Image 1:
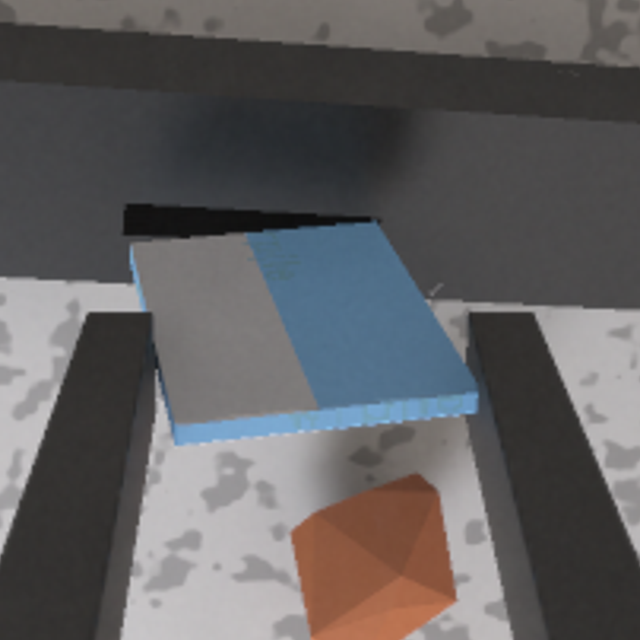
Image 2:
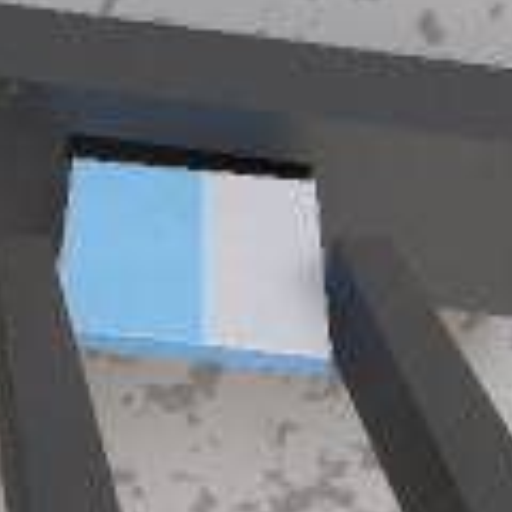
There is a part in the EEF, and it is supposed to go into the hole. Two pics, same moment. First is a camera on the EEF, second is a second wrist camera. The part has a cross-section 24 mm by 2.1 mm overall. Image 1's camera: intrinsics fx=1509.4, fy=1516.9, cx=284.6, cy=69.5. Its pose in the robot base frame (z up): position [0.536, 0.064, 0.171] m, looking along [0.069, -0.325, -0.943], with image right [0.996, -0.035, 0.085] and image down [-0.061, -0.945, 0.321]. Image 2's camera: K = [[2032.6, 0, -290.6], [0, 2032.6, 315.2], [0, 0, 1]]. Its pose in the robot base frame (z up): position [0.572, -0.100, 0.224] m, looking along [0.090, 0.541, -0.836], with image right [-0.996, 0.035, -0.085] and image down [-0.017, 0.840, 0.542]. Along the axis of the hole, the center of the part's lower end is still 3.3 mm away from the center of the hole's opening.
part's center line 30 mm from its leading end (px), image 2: [189, 338]
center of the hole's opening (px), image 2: [187, 163]
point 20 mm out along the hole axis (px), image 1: [268, 324]
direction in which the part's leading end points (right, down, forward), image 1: [-0.20, -0.32, 0.93]
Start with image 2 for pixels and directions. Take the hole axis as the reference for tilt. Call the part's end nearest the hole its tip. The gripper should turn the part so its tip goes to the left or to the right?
So the tip goes to the left.
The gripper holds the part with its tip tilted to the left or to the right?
The tip is tilted to the right.
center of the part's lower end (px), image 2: [191, 178]
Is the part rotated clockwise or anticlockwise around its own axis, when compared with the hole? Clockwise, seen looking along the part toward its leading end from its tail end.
anticlockwise
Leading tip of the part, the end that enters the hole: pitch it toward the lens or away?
Toward the lens
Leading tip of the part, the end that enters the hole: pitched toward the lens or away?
Away
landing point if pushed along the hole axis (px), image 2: [187, 162]
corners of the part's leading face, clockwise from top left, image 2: [73, 157], [315, 180], [311, 199], [71, 175]
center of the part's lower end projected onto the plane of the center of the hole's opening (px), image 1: [252, 226]
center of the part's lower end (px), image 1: [254, 241]
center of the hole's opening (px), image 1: [252, 226]
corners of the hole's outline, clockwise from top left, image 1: [124, 202], [381, 217], [377, 249], [122, 234]
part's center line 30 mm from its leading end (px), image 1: [325, 405]
